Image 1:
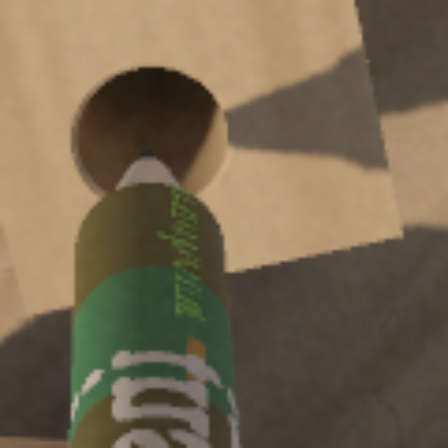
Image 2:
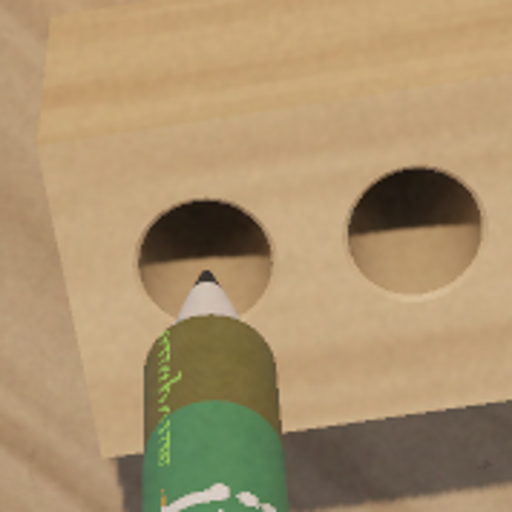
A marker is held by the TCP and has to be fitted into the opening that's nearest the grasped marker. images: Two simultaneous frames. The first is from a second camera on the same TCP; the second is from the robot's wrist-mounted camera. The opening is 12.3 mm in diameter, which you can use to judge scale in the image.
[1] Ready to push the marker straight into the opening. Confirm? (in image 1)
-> Yes. It's lined up and straight, so guide it straight in.
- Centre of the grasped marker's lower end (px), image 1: (147, 154)
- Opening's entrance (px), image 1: (152, 140)
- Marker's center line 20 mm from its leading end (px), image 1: (150, 257)
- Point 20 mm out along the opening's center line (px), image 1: (155, 241)
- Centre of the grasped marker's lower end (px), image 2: (206, 276)
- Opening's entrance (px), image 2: (205, 266)
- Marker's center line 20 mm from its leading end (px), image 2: (210, 380)
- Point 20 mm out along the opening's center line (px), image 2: (209, 368)
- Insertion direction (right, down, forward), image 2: [-0.03, -0.61, 0.80]
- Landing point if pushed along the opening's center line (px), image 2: (205, 262)
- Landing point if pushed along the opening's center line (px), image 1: (147, 140)
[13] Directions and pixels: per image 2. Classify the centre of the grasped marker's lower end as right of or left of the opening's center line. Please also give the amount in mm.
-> 0.0 mm
